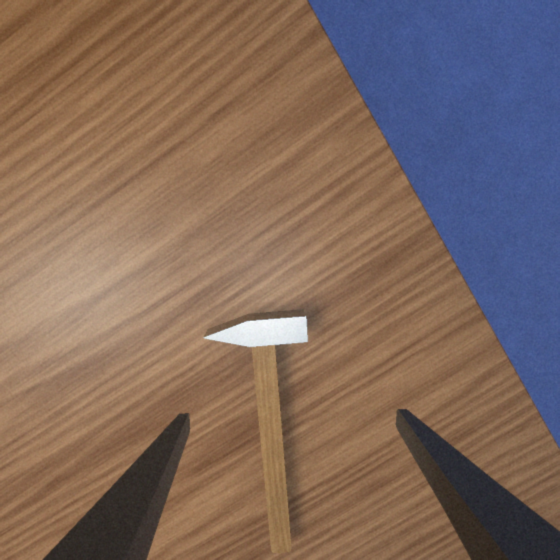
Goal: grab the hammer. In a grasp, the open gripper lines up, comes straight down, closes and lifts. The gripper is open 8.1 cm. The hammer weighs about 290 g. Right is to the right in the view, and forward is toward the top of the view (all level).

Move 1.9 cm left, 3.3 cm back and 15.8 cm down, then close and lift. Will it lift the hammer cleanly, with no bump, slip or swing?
Yes.

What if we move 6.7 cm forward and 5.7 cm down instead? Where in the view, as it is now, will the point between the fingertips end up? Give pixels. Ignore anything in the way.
[286, 237]

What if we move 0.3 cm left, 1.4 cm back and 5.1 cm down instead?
[281, 386]

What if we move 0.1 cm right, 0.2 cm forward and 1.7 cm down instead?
[294, 391]

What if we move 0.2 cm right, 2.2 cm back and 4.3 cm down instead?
[292, 407]
